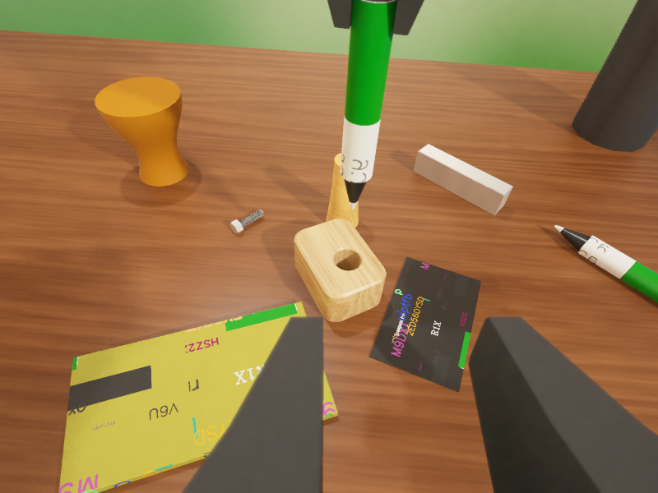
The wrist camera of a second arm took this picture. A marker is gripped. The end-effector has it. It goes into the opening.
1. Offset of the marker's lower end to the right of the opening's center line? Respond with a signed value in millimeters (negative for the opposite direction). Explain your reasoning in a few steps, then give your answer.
Bottom at [352, 208], opening at [347, 258]
Gap along the axis ≈ 45.3 mm
Pushed straight in, it lands at [346, 261]
Its miss has a component of 0.7 px to the left
Scale that way ≈ 1.58 px/mm
Offset = 0.7 / 1.58 = 0.4 mm
Answer: -0.4
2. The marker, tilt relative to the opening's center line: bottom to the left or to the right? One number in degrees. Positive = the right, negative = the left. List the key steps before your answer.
Bottom at [352, 208]
50 mm back along its center line: [361, 127]
If it were straight, that would be at [361, 127]
The difference has a component of 0.0 px to the left
At about 2.22 px/mm, that's 0.0 / 2.22 = 0.0 mm
Its rear end leans asin(0.0 / 50) = 0° that way
Answer: 0
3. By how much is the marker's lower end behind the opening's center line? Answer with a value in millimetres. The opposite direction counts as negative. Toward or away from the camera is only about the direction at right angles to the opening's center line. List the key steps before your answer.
Bottom at [352, 208], opening at [347, 258]
Gap along the axis ≈ 45.3 mm
Pushed straight in, it lands at [346, 261]
Its miss has a component of 2.4 px toward the viewer
Scale that way ≈ 1.21 px/mm
Offset = 2.4 / 1.21 = 2.0 mm
Answer: -2.0
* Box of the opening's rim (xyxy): [333, 248, 361, 269]
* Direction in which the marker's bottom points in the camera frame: [-0.04, 0.66, 0.75]
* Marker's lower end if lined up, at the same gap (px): [353, 206]
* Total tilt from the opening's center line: 0 degrees
